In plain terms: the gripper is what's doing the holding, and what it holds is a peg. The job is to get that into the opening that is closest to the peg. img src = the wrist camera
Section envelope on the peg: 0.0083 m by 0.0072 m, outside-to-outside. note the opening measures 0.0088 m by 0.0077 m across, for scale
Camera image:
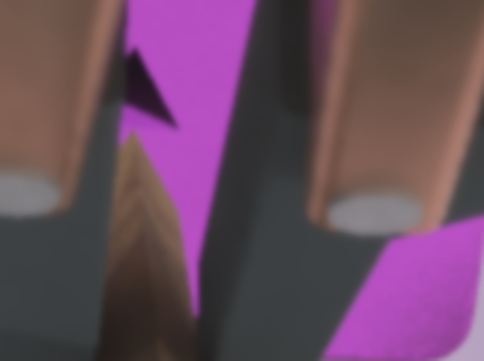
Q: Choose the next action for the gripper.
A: Tilt the peg's back end 2° to the near side, pivoting on its leading end. Move the peg 0.9 mm right and 1.7 mm to the near side. Then push it straight in.
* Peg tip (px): (129, 182)
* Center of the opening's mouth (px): (131, 100)
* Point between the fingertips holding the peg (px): (144, 340)
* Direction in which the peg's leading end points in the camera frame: [-0.06, -0.43, 0.90]
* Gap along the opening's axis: 13.9 mm
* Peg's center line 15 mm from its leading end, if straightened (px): (136, 262)
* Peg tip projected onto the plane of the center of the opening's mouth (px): (123, 120)
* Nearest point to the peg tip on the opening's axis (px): (138, 162)
